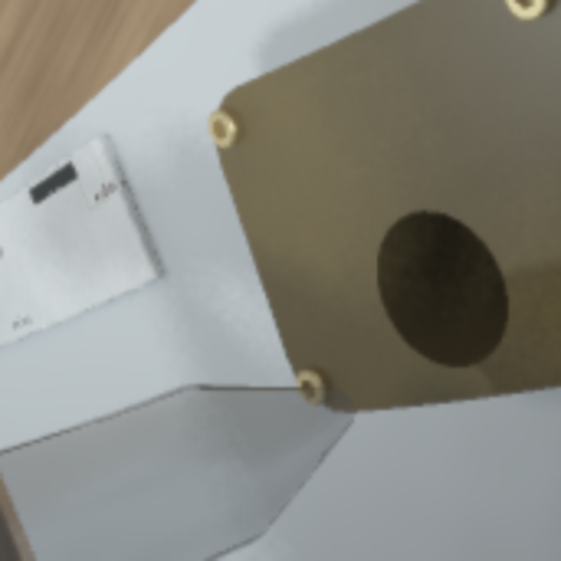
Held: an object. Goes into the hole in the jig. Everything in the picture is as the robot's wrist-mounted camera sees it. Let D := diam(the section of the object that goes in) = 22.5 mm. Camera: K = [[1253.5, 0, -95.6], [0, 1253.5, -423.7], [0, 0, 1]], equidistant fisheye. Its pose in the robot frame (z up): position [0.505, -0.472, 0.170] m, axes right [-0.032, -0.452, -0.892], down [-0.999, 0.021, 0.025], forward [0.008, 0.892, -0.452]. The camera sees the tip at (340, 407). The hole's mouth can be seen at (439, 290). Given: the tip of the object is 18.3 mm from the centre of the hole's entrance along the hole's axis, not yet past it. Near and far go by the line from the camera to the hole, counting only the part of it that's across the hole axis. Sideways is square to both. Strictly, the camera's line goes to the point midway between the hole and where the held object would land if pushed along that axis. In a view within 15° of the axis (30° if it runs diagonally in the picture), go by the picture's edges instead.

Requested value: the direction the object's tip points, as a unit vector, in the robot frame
[-0.02, -0.04, -1.00]
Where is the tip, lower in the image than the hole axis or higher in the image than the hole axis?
Lower
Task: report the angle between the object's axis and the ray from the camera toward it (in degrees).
54.1 degrees
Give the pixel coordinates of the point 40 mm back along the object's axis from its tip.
(73, 521)
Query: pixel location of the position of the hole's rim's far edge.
(390, 321)
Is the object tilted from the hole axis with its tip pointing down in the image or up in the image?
Down
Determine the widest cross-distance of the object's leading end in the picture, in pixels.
40 px
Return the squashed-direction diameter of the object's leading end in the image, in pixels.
26 px
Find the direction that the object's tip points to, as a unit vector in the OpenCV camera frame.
[0.91, -0.01, 0.41]
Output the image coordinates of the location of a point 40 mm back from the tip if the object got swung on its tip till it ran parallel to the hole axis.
(81, 534)
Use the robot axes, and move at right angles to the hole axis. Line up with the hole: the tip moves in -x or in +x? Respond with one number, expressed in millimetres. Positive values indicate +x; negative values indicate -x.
10
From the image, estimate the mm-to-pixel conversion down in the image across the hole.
6.9
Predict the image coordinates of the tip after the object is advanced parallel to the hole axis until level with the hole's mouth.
(434, 352)
